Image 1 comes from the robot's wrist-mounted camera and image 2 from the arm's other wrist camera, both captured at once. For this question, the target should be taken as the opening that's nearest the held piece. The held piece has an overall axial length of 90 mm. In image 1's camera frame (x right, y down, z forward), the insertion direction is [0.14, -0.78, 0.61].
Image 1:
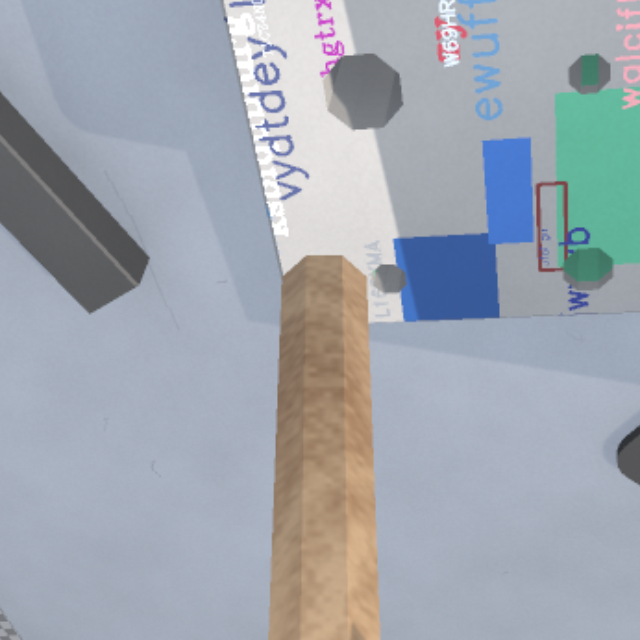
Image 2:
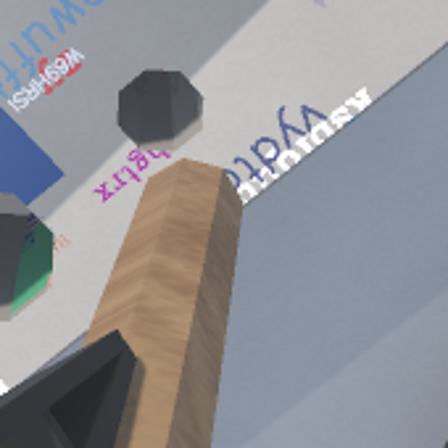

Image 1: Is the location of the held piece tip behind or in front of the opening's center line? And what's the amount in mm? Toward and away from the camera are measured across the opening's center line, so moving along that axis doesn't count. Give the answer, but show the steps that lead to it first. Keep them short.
Image 1: tip at [324, 290], opening at [362, 92]
Image 2: tip at [191, 208], opening at [160, 110]
Let g be the gap along the axis, d the offset away from image 1's camera, and s the offset to the right in image 1
s ≈ 1.1 mm
In image 1 it looks 24.2 mm out along the axis: 0.49 g + 0.87 d = 24.2
In image 2 it looks 3.0 mm across the axis (right is positive): 0.95 d - 0.31 s = 3.0
Solving: g = 43.1 mm, d = 3.5 mm
So: Behind, 3.5 mm
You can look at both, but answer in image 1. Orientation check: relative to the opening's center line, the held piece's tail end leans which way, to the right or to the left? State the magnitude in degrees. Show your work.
Tip at [324, 290]
50 mm back along its center line: [324, 574]
If it were straight, that would be at [257, 579]
The difference has a component of 63.8 px to the right
At about 9.47 px/mm, that's 63.8 / 9.47 = 6.7 mm
Its tail end leans asin(6.7 / 50) = 8° that way, so its tip points to the left
So: Right, 8°
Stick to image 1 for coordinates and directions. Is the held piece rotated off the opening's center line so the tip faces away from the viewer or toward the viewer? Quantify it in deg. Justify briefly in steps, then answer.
Tip at [324, 290]
50 mm back along its center line: [324, 574]
If it were straight, that would be at [257, 579]
The difference has a component of 16.8 px toward the viewer
At about 6.02 px/mm, that's 16.8 / 6.02 = 2.8 mm
Its tail end leans asin(2.8 / 50) = 3° that way, so its tip points away from the viewer
So: Away, 3°
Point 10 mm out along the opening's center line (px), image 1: [354, 128]
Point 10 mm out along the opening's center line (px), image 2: [161, 133]
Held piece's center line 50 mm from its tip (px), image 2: [150, 367]
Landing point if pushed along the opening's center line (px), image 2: [181, 95]
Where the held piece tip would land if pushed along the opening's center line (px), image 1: [365, 115]
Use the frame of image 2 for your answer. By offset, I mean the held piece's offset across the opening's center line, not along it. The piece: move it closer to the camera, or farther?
Farther
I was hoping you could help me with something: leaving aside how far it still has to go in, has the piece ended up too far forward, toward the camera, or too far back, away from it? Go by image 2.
forward
